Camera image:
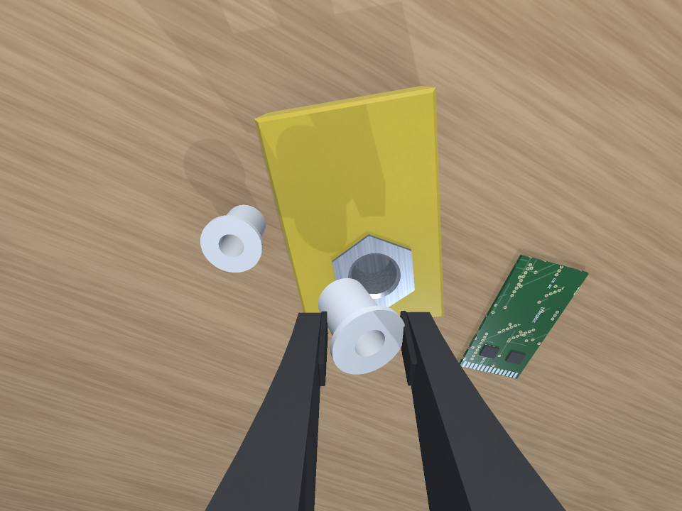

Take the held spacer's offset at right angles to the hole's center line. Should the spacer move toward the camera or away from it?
away

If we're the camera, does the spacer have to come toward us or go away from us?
away from us
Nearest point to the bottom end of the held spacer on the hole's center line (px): (378, 300)
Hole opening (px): (374, 276)
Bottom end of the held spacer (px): (341, 299)
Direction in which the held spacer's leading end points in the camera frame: [-0.35, -0.44, 0.83]

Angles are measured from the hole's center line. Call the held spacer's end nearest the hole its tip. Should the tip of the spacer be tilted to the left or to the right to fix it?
The tip should be tilted to the right.
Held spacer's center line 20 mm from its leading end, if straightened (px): (342, 341)
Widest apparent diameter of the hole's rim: 46 px
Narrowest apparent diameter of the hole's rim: 39 px
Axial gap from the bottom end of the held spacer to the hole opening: 15 mm
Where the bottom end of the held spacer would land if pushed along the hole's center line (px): (341, 275)
